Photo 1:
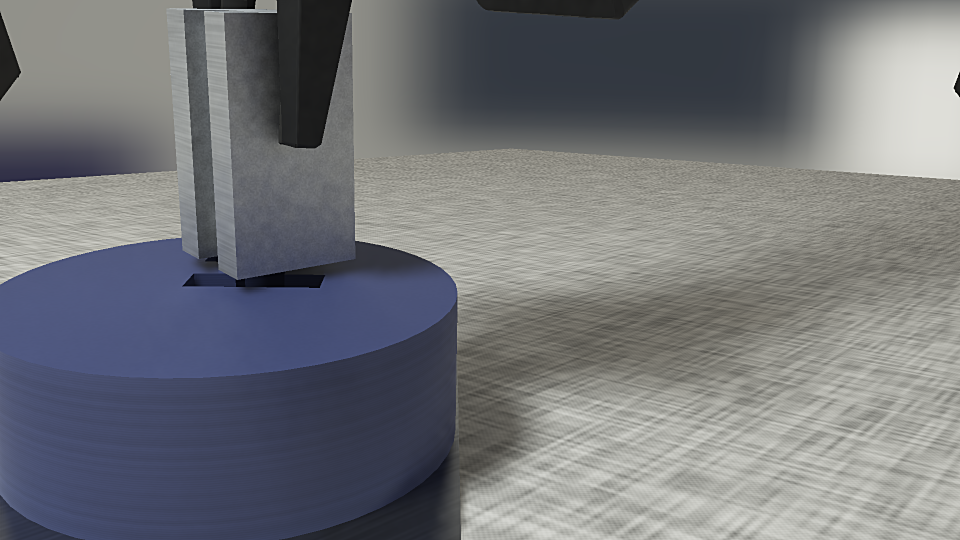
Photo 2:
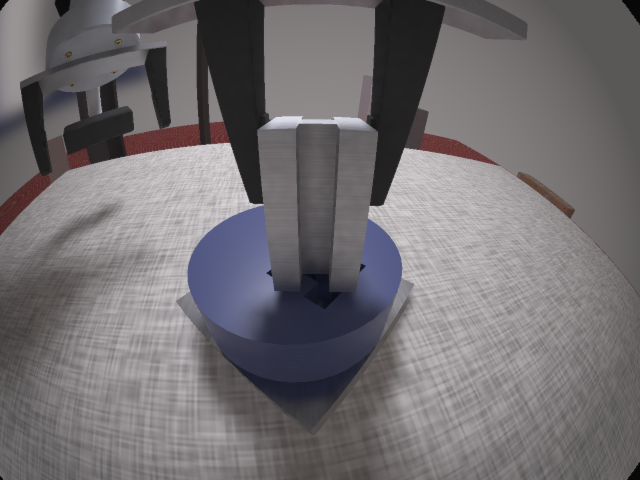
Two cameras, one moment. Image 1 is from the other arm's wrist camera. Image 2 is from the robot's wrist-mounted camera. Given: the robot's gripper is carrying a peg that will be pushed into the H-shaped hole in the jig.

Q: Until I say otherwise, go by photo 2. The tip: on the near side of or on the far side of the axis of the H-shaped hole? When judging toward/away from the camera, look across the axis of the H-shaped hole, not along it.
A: near side
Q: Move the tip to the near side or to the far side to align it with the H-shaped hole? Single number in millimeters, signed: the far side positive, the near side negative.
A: 0.9
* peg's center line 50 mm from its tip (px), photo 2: (317, 126)
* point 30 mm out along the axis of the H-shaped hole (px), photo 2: (318, 198)
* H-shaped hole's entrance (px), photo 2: (317, 269)
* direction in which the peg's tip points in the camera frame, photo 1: [-0.02, 0.96, 0.28]
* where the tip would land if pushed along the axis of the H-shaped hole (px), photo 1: (268, 268)
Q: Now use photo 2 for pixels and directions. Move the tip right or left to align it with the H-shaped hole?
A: right
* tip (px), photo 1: (268, 254)
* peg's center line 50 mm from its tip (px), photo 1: (258, 18)
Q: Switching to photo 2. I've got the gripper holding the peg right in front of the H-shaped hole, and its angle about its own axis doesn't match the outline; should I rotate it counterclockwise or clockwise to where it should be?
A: Rotate it 37° clockwise.
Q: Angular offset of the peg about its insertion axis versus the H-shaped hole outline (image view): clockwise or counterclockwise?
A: counterclockwise
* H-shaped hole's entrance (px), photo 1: (263, 268)
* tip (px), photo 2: (315, 265)
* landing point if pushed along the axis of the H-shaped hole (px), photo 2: (315, 271)
